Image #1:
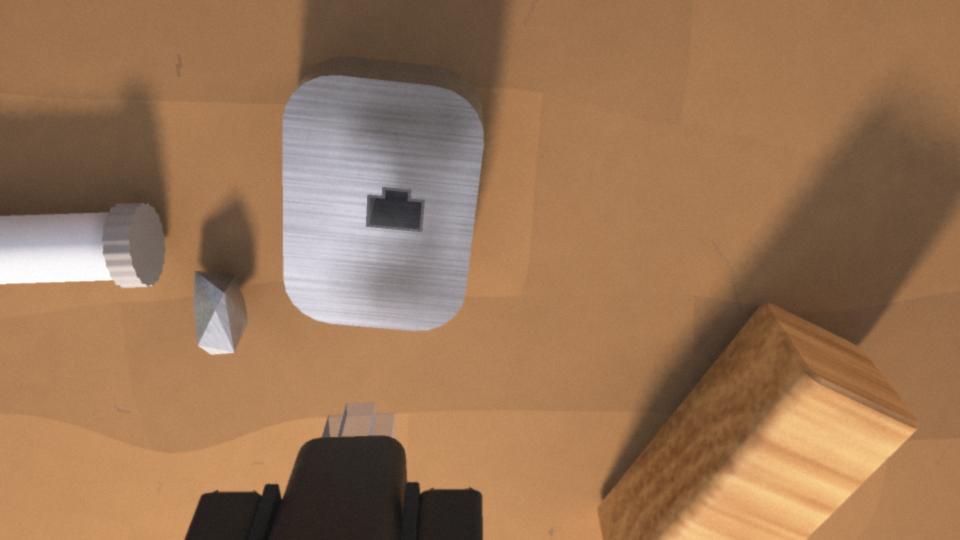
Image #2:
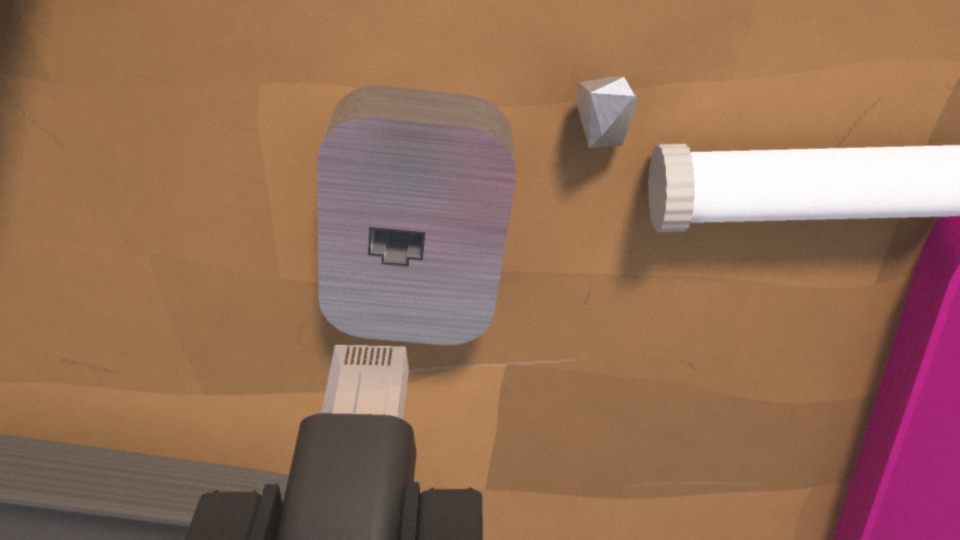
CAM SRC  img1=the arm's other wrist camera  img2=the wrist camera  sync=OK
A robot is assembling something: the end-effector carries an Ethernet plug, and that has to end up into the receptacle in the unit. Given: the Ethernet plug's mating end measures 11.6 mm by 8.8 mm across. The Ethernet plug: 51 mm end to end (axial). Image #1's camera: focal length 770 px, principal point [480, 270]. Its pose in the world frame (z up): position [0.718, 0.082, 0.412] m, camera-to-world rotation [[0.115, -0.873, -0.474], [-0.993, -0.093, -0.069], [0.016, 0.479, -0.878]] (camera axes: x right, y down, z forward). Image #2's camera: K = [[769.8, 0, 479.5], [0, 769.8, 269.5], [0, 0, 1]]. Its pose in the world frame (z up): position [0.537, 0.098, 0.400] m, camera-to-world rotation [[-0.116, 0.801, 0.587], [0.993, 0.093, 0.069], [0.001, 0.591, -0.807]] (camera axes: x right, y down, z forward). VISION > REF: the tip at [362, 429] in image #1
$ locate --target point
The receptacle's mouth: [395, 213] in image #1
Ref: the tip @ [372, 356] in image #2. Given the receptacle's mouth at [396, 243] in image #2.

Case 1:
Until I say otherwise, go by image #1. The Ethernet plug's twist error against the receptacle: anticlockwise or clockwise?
The twist error is anticlockwise.
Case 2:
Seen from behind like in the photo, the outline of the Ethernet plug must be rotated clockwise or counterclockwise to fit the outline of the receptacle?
clockwise
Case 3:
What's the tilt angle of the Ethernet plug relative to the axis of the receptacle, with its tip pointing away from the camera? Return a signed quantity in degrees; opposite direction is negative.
12
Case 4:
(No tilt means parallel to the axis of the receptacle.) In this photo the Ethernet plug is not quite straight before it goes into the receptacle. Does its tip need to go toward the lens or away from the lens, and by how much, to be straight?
Toward the lens, 12°
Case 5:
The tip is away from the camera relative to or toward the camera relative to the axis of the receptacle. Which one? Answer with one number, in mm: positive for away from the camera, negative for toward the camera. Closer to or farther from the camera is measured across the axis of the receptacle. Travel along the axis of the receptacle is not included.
16
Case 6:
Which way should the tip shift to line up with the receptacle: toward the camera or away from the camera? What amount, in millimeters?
toward, 16 mm
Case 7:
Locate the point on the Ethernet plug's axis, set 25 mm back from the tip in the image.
[346, 511]
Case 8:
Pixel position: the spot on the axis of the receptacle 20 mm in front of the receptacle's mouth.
[387, 252]
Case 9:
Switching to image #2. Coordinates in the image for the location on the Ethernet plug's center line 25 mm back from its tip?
[350, 498]
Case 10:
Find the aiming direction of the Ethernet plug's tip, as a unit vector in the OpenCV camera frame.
[0.03, -0.75, 0.66]
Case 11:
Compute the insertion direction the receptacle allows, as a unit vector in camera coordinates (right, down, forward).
[0.00, -0.59, 0.81]
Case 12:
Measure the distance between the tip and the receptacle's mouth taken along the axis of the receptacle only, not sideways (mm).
57 mm
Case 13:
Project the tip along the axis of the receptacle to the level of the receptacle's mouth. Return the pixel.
[400, 184]
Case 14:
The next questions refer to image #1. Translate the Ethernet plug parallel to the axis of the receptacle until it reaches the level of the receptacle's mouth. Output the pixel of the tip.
[390, 274]
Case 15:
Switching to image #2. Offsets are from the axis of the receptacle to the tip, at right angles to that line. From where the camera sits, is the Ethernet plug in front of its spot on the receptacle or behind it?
in front
